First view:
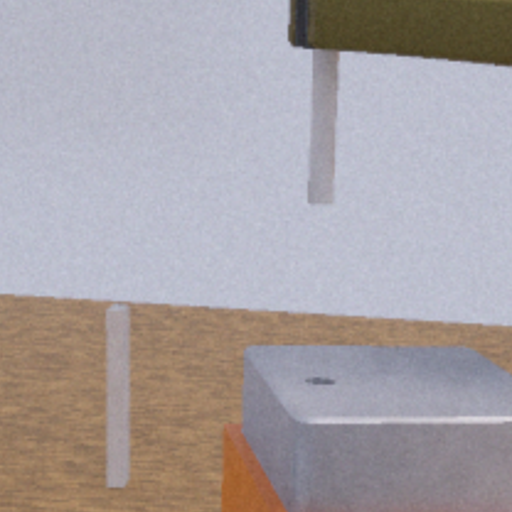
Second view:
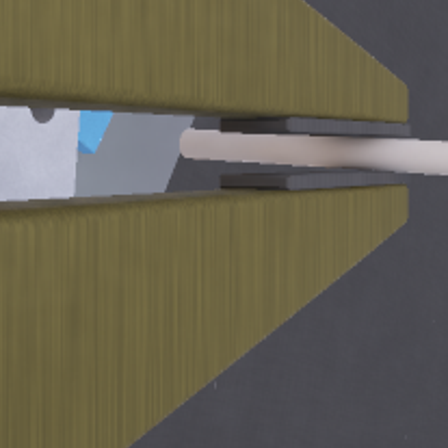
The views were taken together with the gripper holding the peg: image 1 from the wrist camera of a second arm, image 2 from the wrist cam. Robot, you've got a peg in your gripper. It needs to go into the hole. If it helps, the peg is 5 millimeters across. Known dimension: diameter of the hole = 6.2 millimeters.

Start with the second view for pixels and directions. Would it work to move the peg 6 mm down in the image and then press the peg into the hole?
Not yet. That move goes the wrong way. Shift the peg 6 mm up in the image. Then slide it straight in.
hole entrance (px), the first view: [320, 381]
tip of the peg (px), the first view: [320, 203]
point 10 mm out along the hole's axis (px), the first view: [322, 332]
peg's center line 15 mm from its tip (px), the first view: [323, 124]
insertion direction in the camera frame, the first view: [-0.06, 0.95, 0.30]
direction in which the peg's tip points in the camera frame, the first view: [-0.05, 0.96, 0.27]
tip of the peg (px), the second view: [188, 143]
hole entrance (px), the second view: [42, 107]
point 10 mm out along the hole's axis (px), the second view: [83, 106]
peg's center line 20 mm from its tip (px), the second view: [287, 149]
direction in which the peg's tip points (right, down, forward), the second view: [-0.88, -0.05, 0.46]
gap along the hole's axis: 34 mm
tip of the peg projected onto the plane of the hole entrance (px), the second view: [41, 141]
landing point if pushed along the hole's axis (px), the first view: [312, 374]

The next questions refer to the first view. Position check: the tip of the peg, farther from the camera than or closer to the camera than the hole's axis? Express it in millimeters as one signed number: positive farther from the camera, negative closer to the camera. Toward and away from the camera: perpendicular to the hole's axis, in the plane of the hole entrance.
6
